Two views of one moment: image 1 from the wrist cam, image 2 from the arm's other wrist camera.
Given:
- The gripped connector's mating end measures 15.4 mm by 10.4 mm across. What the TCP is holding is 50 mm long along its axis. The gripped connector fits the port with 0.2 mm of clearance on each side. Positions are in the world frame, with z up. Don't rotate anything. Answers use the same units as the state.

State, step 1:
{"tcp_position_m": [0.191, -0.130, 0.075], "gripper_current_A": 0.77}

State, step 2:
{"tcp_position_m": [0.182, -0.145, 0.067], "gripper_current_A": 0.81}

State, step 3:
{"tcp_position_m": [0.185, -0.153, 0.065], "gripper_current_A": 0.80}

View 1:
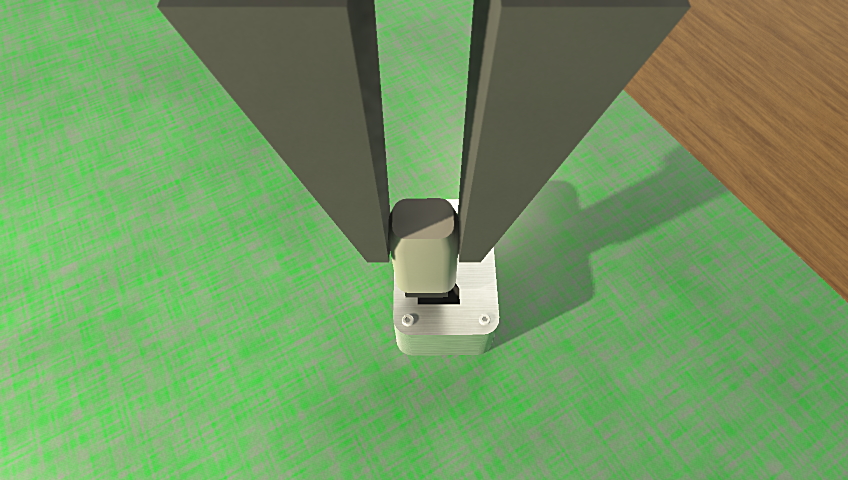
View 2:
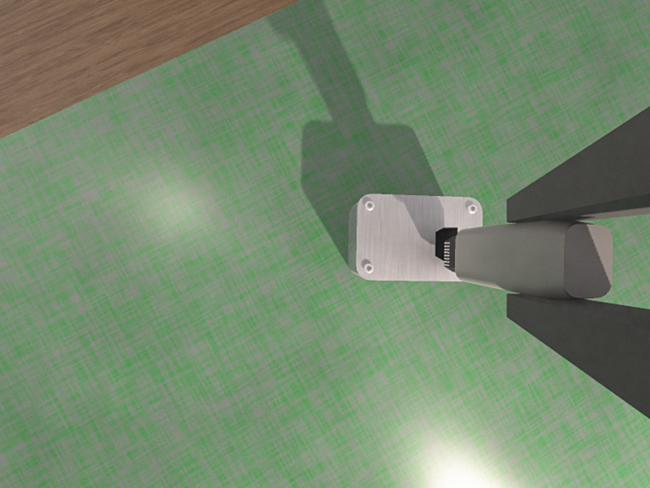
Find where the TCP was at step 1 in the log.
[0.191, -0.130, 0.075]

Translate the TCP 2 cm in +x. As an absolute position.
[0.205, -0.153, 0.065]
